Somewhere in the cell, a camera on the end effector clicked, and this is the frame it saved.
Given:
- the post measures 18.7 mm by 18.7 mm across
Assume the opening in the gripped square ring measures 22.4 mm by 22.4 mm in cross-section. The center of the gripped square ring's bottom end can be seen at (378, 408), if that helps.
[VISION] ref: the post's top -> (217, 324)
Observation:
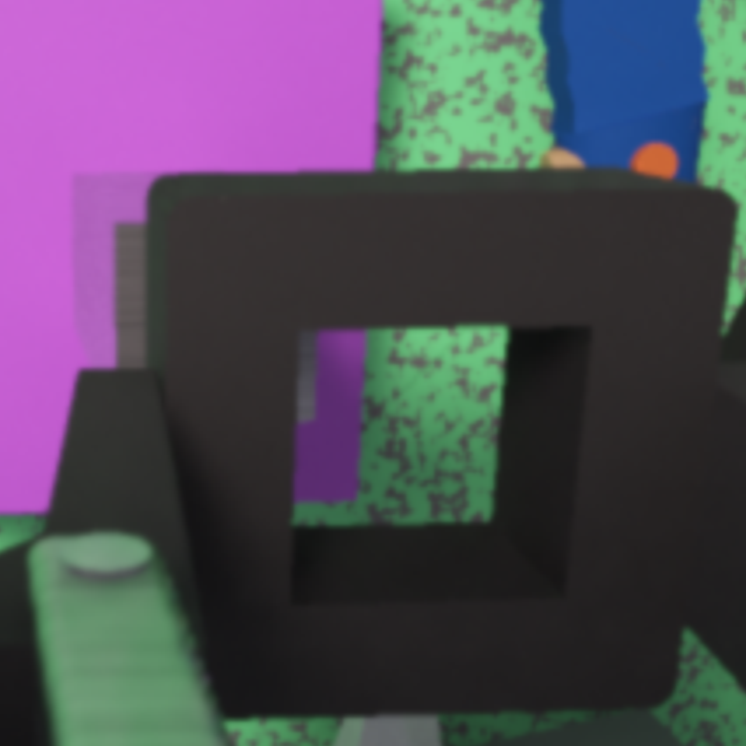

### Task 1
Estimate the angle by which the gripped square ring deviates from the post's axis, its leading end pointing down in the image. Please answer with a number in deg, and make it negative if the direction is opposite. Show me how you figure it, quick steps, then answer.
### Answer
Leading end at (378, 408)
10 mm back along its center line: (407, 438)
If it were straight, that would be at (412, 438)
The difference has a component of 0.1 px down in the image
At about 11.44 px/mm, that's 0.1 / 11.44 = 0.0 mm
Its back end leans asin(0.0 / 10) = 0° that way
So: 0
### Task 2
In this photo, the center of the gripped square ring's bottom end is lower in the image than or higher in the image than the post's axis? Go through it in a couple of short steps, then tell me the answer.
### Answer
Leading end at (378, 408), post at (217, 324)
Gap along the axis ≈ 3.0 mm
Pushed straight on, it lands at (369, 400)
Its miss has a component of 78.5 px down in the image
Scale that way ≈ 10.64 px/mm
Offset = 78.5 / 10.64 = 7.4 mm
So: Lower
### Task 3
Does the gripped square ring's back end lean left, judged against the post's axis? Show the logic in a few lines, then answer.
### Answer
Leading end at (378, 408)
10 mm back along its center line: (407, 438)
If it were straight, that would be at (412, 438)
The difference has a component of 5.5 px left
At about 11.58 px/mm, that's 5.5 / 11.58 = 0.5 mm
Its back end leans asin(0.5 / 10) = 3° that way, so its leading end points right
So: Yes
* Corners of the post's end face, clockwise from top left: (114, 223), (322, 218), (314, 420), (115, 427)
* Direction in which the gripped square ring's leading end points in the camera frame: [-0.04, -0.30, 0.95]
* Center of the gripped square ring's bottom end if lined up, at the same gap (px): (223, 331)
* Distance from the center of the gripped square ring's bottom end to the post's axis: 16.4 mm
